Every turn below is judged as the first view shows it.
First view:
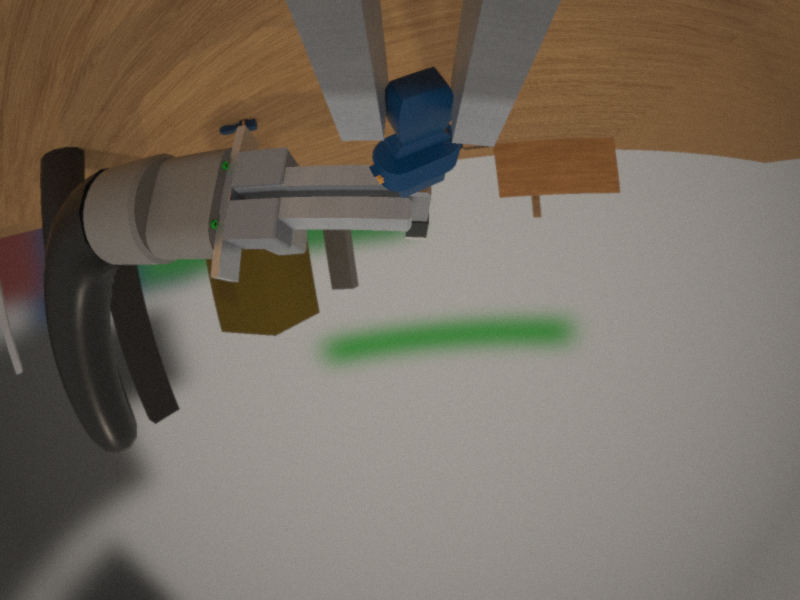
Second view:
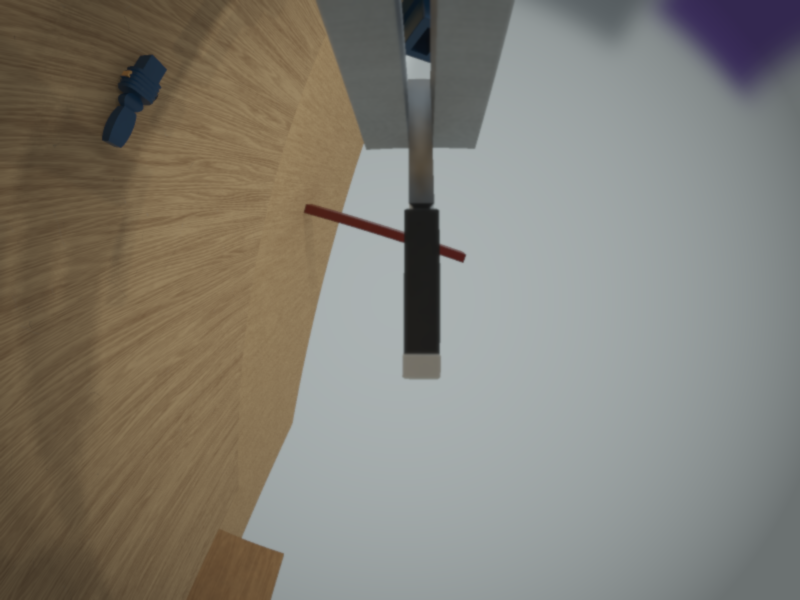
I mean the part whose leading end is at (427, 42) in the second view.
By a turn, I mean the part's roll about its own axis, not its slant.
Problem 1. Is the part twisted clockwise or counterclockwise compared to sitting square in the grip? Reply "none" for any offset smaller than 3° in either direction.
counterclockwise
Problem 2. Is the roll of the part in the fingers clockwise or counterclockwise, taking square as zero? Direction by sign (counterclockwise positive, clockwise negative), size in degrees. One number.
29
